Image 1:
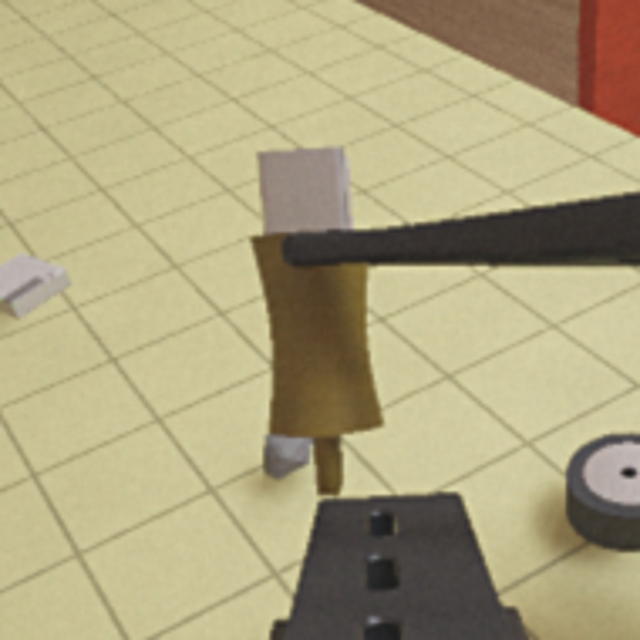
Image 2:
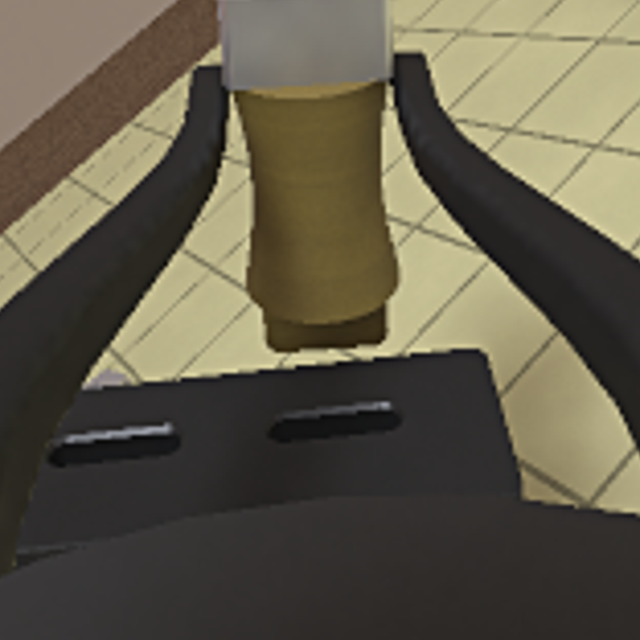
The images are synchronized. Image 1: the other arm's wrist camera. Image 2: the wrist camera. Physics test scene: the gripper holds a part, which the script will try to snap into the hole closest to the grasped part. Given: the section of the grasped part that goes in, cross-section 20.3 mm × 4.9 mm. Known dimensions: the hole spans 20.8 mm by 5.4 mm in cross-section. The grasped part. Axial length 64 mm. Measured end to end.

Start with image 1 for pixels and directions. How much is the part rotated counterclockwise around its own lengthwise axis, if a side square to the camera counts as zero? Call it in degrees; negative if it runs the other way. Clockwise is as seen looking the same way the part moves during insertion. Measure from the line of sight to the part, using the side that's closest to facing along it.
-5
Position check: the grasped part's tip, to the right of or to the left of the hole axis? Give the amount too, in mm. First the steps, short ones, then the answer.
Tip at [331, 487], hole at [380, 522]
Gap along the axis ≈ 8.1 mm
Pushed straight in, it lands at [333, 525]
Its miss has a component of 47.0 px left
Scale that way ≈ 4.72 px/mm
Offset = 47.0 / 4.72 = 10.0 mm
So: left, 10.0 mm
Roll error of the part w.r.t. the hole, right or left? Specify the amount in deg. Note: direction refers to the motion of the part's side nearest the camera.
left, 1°
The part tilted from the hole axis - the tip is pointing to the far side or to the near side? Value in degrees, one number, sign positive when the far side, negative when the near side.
-1
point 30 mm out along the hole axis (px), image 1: [373, 379]
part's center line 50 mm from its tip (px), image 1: [311, 236]
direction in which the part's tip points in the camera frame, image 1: [0.06, 0.96, 0.27]
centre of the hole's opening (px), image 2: [334, 422]
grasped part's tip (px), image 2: [327, 340]
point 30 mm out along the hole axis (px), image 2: [318, 264]
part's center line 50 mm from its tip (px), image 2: [308, 64]
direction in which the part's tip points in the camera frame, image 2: [0.05, 0.93, 0.37]
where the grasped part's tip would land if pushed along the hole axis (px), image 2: [331, 380]
